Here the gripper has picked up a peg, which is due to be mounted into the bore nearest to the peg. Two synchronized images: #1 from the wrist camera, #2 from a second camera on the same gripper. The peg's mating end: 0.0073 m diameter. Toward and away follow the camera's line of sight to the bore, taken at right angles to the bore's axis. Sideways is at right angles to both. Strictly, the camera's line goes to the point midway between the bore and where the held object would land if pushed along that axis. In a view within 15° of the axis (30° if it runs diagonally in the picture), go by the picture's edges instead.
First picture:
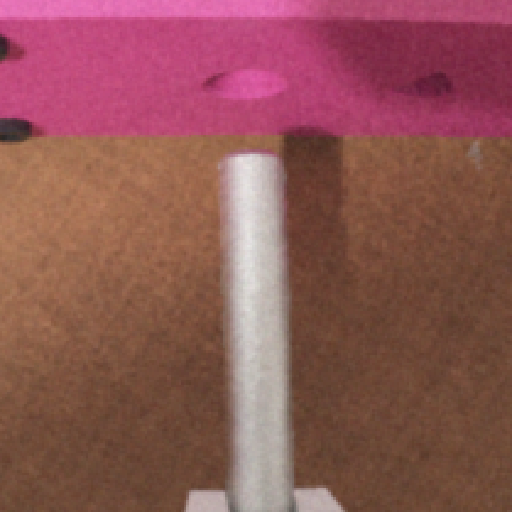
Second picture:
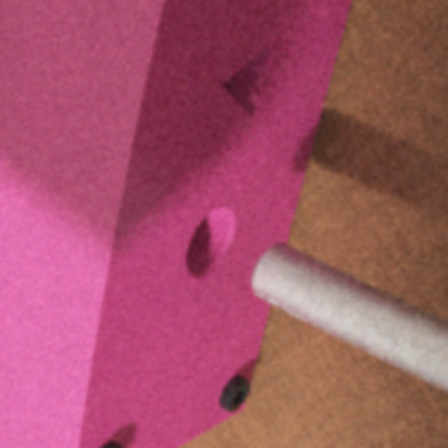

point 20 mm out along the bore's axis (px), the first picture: (251, 261)
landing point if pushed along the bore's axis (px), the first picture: (247, 86)
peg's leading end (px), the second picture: (265, 266)
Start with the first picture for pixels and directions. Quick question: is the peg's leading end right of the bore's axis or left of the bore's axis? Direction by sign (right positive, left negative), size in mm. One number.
0.3
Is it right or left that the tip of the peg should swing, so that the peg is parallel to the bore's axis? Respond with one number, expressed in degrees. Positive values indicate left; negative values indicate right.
0
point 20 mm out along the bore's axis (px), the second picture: (343, 311)
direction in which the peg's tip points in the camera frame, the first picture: [-0.01, -0.98, 0.18]
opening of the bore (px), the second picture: (210, 242)
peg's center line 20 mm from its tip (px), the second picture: (406, 336)
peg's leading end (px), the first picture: (250, 155)
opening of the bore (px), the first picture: (245, 85)
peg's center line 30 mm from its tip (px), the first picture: (259, 430)
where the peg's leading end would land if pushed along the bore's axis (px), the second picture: (213, 239)
